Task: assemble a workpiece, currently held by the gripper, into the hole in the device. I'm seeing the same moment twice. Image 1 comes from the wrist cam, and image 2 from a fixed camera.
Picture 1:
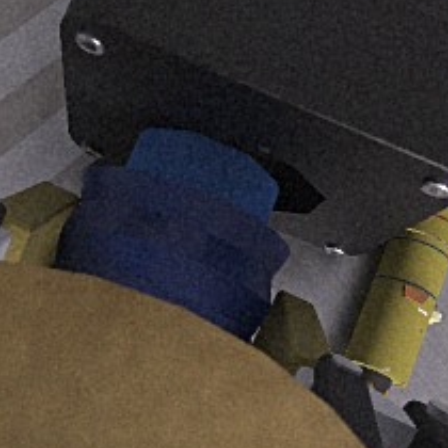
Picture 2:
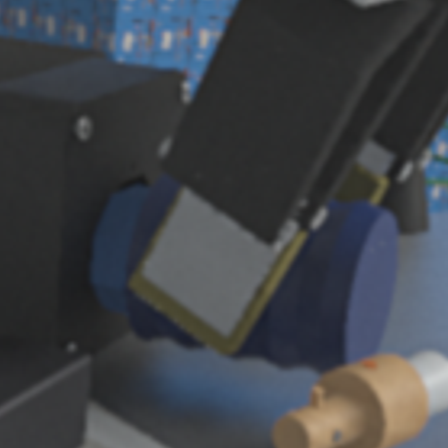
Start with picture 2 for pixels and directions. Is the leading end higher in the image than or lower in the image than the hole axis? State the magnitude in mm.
2 mm lower
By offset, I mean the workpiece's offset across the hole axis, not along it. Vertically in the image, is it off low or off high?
Low
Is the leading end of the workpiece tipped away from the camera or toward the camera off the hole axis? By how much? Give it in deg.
0°
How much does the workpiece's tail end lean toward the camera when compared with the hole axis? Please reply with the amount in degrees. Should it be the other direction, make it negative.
0
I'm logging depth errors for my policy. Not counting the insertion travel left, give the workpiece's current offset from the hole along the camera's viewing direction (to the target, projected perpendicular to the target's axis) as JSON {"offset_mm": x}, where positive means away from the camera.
{"offset_mm": -7}
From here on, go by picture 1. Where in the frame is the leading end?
(207, 164)
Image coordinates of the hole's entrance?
(245, 177)
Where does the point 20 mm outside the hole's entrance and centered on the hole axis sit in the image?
(208, 275)
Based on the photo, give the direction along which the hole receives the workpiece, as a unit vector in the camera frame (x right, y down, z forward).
[0.34, -0.90, 0.26]
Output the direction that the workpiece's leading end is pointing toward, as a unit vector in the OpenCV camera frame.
[0.34, -0.90, 0.26]
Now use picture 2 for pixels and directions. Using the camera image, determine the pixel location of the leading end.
(117, 246)
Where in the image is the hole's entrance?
(128, 239)
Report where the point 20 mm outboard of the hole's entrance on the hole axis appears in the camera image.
(209, 255)
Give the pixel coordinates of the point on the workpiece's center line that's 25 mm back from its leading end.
(219, 266)
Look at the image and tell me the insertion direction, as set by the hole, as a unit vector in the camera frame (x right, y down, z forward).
[-0.92, -0.18, 0.35]
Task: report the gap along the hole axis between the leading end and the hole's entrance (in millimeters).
0
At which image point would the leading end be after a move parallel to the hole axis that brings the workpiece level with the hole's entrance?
(115, 246)
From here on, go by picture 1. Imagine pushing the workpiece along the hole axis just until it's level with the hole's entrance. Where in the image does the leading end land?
(208, 162)
